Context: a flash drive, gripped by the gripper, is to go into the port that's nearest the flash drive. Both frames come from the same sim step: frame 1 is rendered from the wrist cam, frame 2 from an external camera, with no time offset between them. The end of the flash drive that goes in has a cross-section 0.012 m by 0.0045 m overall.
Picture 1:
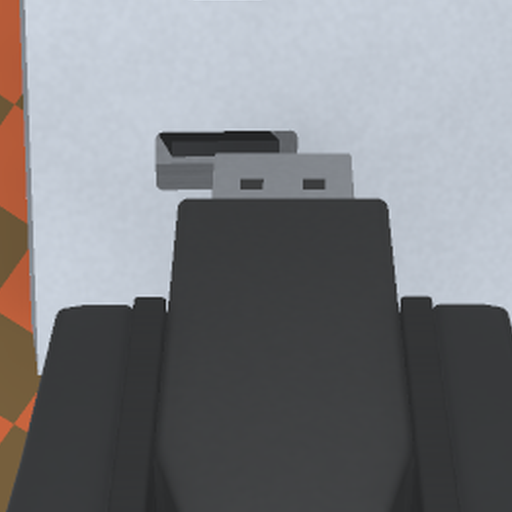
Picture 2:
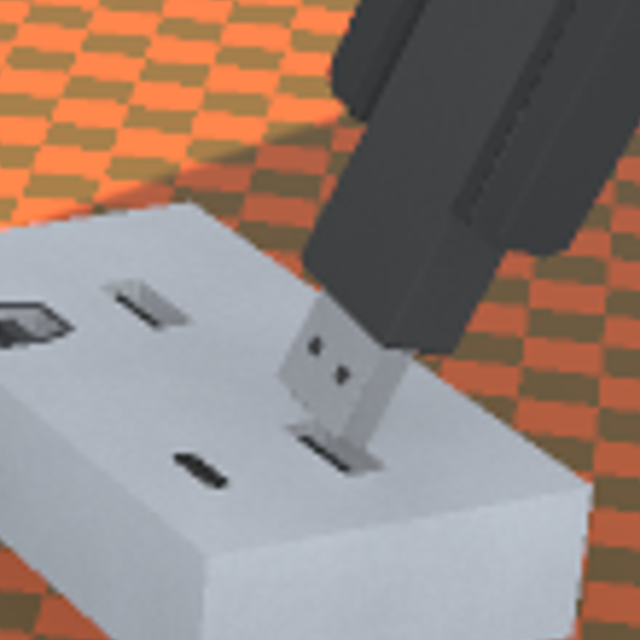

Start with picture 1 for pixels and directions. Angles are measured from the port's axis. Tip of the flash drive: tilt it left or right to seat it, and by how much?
Left by 10°
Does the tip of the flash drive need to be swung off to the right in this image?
No.
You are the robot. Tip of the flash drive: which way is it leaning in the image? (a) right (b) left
a
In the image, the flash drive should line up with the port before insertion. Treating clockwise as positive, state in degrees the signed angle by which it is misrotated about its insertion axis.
-2°
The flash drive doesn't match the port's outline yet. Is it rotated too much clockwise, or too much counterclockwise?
It's rotated too much counterclockwise.
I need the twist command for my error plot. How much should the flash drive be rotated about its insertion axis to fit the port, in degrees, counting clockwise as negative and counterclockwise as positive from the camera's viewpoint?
-2°
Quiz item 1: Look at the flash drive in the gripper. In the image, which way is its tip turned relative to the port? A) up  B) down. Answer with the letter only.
A
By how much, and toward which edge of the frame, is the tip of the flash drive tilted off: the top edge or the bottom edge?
17° toward the top edge
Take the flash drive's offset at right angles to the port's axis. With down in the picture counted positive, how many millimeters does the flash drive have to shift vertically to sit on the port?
-1.1 mm
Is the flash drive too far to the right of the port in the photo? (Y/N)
Y
